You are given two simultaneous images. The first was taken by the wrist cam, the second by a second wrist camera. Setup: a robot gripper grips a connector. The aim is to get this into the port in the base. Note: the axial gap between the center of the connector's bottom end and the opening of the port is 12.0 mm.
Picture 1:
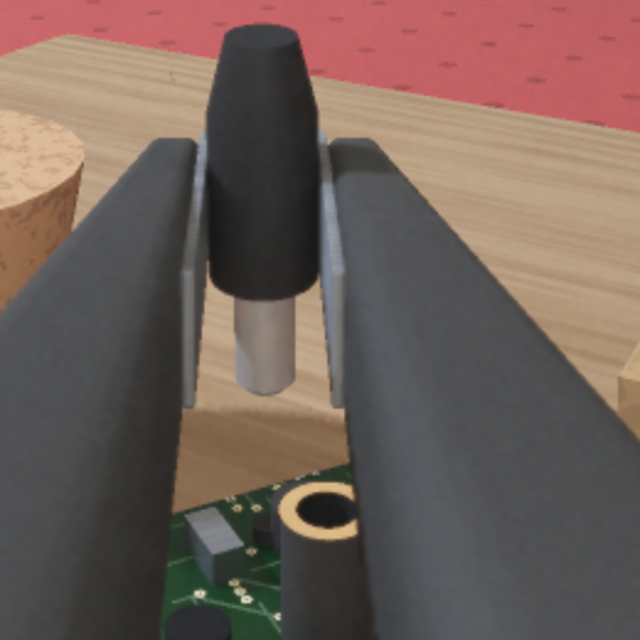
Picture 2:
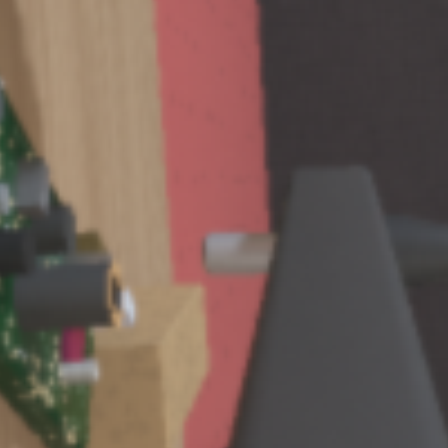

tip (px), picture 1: (265, 383)
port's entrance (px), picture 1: (327, 510)
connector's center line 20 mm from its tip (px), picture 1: (263, 178)
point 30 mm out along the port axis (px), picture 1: (329, 195)
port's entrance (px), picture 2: (116, 294)
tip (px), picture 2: (203, 253)
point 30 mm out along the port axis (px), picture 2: (344, 283)
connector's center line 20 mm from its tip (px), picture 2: (357, 252)
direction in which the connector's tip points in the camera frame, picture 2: [-1.00, 0.01, -0.01]
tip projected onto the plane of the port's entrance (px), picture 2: (109, 258)
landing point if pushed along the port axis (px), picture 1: (265, 505)

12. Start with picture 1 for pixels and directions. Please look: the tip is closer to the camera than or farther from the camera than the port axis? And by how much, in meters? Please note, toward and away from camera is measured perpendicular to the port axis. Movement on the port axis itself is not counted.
0.0005 m farther

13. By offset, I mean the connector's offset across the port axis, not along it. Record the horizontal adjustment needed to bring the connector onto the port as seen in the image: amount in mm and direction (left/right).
5.6 mm right

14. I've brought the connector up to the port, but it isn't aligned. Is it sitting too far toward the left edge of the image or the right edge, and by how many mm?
The left edge, 5.6 mm

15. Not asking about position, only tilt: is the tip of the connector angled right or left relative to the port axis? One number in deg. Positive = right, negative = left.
1

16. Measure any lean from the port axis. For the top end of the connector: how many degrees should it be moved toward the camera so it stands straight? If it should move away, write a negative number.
-5°

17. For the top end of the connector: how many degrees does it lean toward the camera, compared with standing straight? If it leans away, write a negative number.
+5°

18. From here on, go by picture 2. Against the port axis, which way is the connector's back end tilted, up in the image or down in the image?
down

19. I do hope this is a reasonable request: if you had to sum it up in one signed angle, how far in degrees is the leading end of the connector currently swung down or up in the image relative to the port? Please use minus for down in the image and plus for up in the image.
+2°
